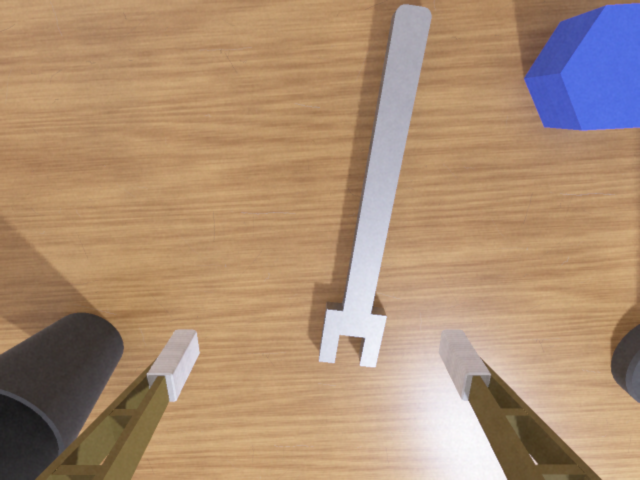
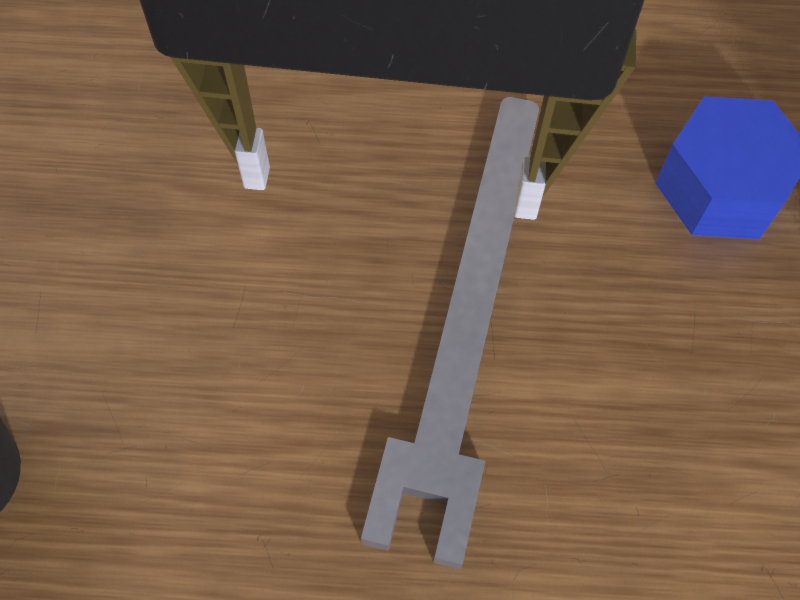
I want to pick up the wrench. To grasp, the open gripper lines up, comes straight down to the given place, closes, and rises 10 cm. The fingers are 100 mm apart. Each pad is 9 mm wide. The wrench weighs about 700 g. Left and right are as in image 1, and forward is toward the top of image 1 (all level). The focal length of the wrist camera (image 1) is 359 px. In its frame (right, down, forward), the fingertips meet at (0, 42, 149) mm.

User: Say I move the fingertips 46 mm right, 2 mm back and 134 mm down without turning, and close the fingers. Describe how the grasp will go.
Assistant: It's held firmly, and lifts cleanly.

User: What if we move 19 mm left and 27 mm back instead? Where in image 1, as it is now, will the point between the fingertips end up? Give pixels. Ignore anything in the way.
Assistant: (275, 393)

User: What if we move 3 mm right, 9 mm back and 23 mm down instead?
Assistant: (325, 328)
